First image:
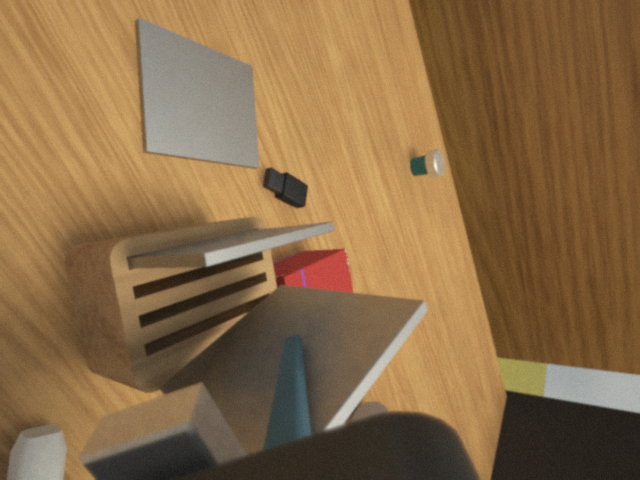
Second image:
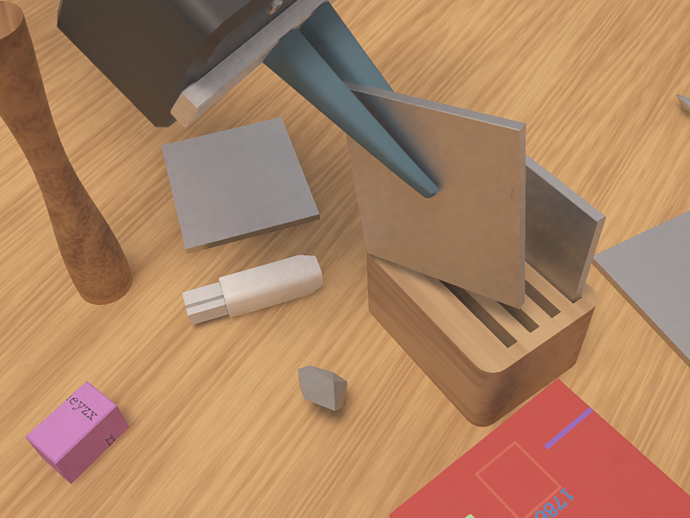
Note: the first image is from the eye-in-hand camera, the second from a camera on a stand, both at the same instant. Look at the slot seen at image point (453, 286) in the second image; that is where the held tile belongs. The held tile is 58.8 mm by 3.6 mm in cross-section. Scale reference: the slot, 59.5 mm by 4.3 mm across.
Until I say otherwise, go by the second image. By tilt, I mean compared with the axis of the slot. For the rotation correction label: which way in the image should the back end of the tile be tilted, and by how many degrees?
Right, 7°
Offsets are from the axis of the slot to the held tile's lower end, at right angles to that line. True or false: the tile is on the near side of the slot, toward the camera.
True
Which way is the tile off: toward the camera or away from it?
Toward the camera, 2.0 mm.
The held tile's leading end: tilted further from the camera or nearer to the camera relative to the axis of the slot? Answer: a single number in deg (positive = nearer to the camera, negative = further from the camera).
7
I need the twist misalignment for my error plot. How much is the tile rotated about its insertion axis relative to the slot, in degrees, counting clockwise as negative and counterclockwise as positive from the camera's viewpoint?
20°
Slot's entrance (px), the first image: (217, 319)
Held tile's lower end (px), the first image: (229, 333)
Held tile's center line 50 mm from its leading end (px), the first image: (320, 363)
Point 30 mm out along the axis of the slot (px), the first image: (273, 326)
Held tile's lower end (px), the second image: (441, 276)
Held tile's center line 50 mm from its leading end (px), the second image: (430, 154)
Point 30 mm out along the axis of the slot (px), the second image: (458, 228)
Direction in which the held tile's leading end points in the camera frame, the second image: [0.15, 0.73, 0.67]
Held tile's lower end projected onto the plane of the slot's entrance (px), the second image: (440, 289)
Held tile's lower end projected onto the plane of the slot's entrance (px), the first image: (216, 332)
